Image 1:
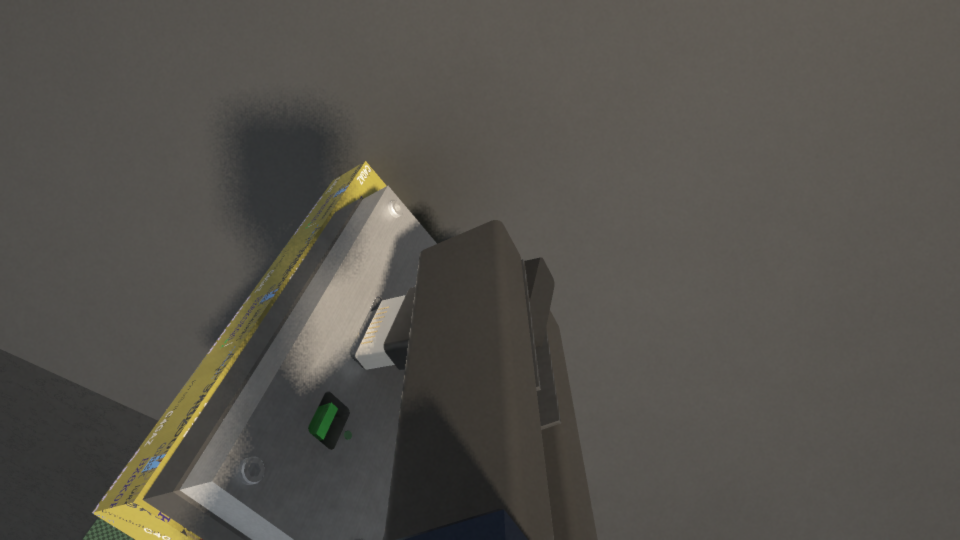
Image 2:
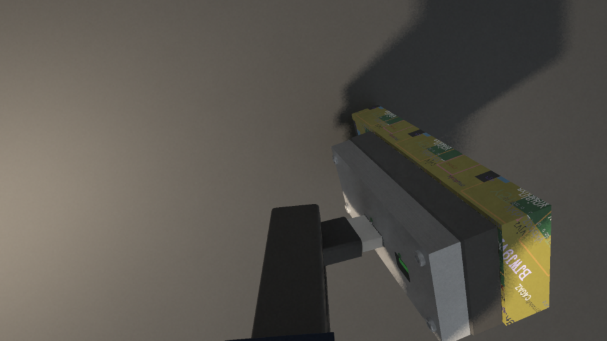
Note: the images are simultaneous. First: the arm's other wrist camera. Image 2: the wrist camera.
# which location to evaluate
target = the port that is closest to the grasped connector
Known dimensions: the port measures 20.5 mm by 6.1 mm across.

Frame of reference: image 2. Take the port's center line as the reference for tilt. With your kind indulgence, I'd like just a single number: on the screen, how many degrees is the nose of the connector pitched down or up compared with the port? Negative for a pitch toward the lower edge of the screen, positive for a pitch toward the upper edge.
-6°

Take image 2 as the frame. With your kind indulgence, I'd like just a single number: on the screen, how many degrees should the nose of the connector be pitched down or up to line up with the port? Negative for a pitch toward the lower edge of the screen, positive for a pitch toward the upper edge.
+6°

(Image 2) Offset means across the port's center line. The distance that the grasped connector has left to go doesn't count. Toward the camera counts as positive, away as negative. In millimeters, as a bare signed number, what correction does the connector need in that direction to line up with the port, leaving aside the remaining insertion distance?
-0.8

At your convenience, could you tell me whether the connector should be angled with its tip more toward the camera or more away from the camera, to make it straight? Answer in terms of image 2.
Toward

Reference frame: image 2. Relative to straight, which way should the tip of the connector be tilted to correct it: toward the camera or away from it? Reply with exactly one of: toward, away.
toward
